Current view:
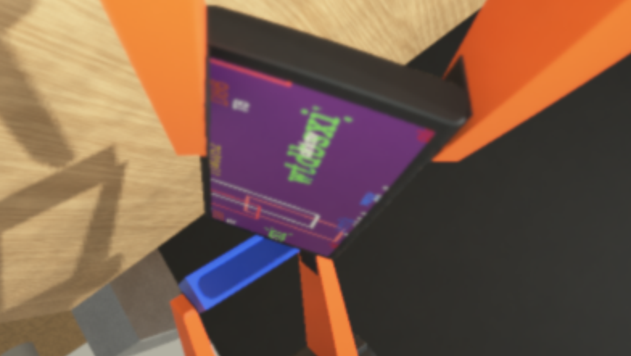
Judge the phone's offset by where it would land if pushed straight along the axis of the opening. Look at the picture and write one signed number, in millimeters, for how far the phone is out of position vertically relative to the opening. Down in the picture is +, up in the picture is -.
-7 mm

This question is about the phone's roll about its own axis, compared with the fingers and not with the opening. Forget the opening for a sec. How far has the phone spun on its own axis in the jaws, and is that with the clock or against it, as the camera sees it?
19 degrees with the clock

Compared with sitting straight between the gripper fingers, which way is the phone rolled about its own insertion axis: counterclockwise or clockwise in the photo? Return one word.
clockwise

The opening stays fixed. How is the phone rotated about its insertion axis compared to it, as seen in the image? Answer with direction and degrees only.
clockwise 52 degrees

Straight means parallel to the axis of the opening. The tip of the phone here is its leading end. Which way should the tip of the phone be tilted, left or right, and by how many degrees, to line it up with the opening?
Left, 11 degrees

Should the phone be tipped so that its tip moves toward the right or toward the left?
Its tip should move toward the left.

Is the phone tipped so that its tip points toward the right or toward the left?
Its tip points toward the right.

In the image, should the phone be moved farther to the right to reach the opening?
No
